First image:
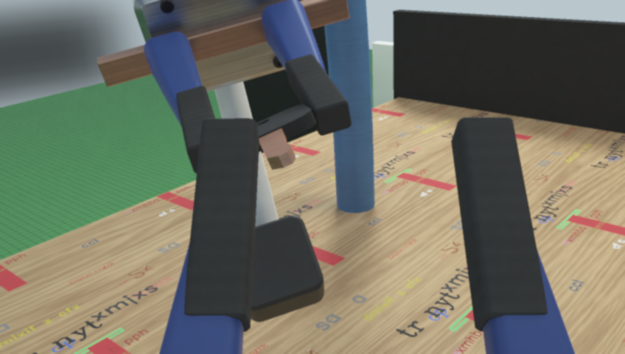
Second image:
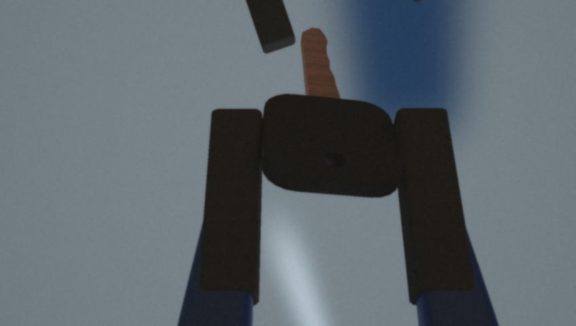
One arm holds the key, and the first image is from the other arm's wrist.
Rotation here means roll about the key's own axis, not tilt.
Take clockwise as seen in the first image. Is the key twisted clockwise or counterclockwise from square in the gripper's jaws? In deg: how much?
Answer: 8 deg counterclockwise
